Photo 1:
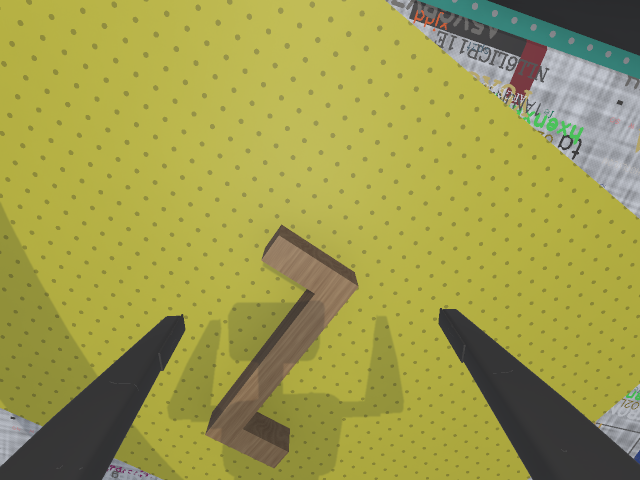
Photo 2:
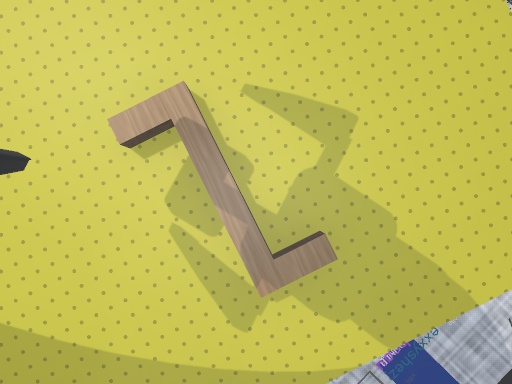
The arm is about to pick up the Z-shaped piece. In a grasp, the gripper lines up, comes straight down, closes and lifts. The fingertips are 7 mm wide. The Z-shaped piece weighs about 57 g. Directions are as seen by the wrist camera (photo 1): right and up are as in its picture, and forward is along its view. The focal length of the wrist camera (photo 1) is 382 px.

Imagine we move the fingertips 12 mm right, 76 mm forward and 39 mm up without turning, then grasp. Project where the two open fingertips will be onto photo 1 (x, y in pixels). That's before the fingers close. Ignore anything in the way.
[249, 229] and [418, 226]

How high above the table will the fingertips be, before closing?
14 mm

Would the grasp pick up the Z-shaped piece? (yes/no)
no

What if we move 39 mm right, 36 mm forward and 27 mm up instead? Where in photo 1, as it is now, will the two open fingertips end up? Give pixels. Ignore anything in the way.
[291, 250] and [496, 246]

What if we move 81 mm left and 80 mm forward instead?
[97, 293] and [265, 289]

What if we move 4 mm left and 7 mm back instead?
[168, 325] and [434, 319]

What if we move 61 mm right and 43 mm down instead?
[338, 430] and [590, 422]
